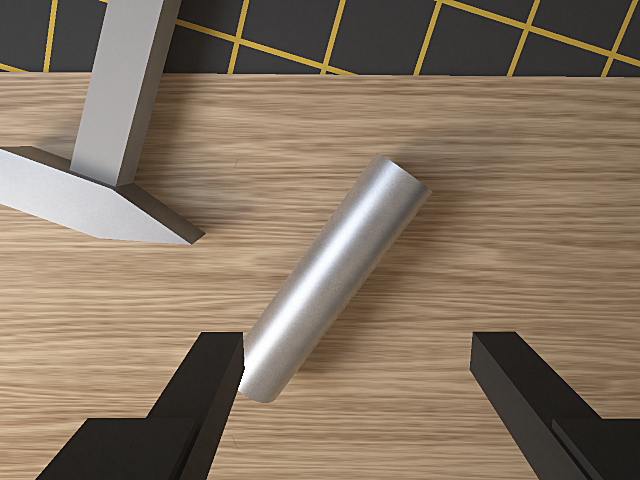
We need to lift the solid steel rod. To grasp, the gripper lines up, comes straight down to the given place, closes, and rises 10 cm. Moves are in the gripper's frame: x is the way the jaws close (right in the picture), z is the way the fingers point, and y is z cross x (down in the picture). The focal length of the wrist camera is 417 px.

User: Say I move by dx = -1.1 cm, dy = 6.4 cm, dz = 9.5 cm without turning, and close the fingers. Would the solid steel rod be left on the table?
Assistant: Yes

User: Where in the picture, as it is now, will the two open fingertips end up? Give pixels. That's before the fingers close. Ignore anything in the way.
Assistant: (261, 370) and (387, 370)

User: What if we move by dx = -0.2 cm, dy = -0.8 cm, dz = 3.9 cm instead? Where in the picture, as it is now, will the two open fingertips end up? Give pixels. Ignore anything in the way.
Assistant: (255, 286) and (433, 285)

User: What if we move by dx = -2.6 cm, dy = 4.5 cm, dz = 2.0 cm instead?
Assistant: (195, 426) and (379, 427)

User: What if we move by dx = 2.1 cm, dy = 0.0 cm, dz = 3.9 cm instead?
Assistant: (310, 305) and (488, 304)

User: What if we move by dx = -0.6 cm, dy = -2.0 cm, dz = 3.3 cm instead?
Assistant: (242, 263) and (430, 262)

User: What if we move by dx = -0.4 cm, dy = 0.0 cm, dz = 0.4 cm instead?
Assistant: (233, 344) and (453, 344)

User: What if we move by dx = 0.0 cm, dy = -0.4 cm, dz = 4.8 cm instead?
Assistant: (264, 287) and (433, 287)

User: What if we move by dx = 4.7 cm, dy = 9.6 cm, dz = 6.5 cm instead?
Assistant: (365, 454) and (505, 455)

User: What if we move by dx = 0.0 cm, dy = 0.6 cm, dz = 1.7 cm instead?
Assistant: (253, 342) and (453, 341)
